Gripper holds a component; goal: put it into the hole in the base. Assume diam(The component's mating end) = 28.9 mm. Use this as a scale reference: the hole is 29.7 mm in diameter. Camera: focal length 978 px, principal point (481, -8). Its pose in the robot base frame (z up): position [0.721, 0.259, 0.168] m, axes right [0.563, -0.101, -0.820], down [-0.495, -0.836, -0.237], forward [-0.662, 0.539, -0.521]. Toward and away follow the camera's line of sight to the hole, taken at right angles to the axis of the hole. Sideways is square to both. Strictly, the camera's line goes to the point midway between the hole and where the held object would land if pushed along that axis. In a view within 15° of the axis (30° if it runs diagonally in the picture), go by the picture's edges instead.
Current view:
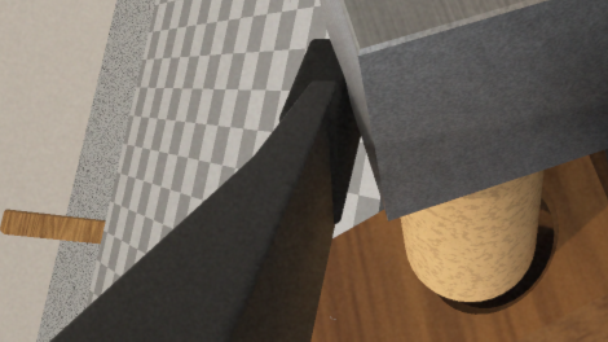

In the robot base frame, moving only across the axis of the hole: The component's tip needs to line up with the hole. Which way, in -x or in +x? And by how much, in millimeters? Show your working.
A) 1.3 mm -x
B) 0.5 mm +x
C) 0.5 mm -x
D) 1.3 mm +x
Move down in the image ≈ -2.3 mm, along [-0.60, -0.67, 0.43]
Move away from the camera ≈ 0.2 mm, along [-0.64, 0.73, 0.23]
x: -2.3 × -0.6 + 0.2 × -0.64 = 1.3 mm
Final answer: D

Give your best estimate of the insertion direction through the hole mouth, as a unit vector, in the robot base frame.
[-0.47, -0.14, -0.87]

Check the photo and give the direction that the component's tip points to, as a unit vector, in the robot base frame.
[-0.83, -0.07, -0.56]

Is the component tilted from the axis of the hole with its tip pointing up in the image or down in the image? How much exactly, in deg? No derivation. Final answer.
17 degrees down

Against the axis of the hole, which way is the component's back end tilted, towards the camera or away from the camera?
Towards

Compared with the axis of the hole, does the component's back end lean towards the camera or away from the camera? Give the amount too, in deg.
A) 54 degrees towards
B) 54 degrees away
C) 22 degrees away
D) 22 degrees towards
D
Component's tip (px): (470, 236)
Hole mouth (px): (490, 239)
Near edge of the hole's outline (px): (534, 275)
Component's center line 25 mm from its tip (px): (469, 186)
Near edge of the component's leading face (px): (515, 284)
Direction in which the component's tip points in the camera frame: [0.00, 0.60, 0.80]
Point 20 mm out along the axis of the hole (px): (447, 203)
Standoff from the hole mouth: 6.8 mm
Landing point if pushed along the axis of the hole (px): (484, 248)
